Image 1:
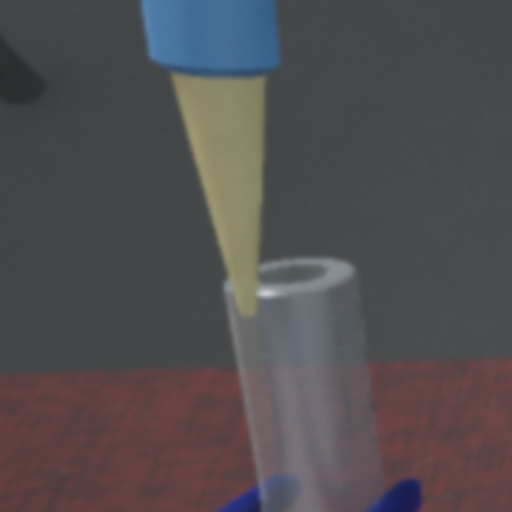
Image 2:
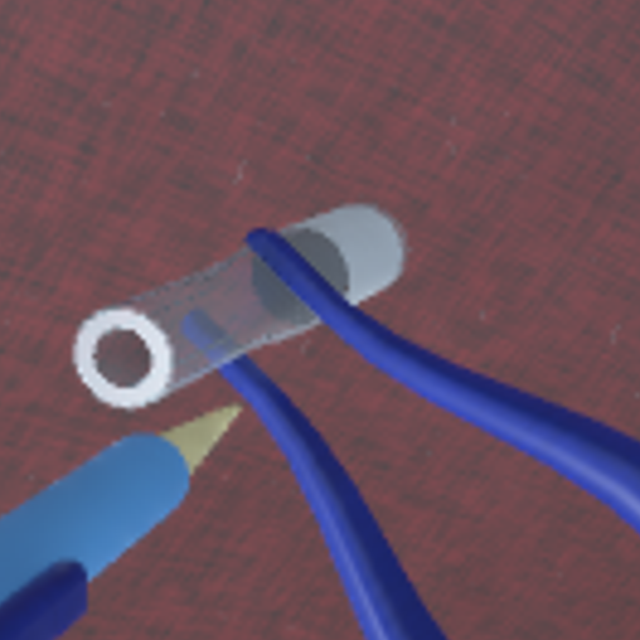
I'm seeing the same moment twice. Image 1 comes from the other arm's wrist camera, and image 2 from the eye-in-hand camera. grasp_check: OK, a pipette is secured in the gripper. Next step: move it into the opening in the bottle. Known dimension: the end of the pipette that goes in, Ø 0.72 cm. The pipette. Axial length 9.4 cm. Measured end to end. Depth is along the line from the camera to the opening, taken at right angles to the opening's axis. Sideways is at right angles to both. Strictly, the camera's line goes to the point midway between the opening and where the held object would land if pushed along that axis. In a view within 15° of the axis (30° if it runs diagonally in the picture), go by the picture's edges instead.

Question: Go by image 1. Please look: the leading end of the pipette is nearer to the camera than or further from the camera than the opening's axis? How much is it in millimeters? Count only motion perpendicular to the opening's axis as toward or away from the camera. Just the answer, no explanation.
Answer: 16 mm nearer

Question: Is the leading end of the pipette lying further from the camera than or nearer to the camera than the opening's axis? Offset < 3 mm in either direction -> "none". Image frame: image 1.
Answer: Nearer

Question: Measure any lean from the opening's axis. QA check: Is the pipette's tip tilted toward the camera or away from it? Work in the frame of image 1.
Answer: The tip is tilted 7° away from the camera.

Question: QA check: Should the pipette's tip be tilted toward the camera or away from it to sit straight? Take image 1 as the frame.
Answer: The tip should be tilted 7° toward the camera.

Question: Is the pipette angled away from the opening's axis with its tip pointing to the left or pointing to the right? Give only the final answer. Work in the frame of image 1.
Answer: Left

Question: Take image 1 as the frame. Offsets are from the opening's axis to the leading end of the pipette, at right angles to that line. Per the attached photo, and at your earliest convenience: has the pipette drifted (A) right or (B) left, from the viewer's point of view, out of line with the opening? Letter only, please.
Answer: B

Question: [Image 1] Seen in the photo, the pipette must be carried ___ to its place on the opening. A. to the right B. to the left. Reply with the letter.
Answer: A
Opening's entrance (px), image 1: (292, 274)
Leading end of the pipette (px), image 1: (248, 313)
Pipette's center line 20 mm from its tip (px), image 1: (225, 125)
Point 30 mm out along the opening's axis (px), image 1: (254, 25)
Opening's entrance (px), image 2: (122, 358)
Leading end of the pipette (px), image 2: (234, 409)
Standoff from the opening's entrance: 1 mm
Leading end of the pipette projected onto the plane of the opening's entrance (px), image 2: (239, 406)
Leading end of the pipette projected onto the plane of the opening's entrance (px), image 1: (250, 323)
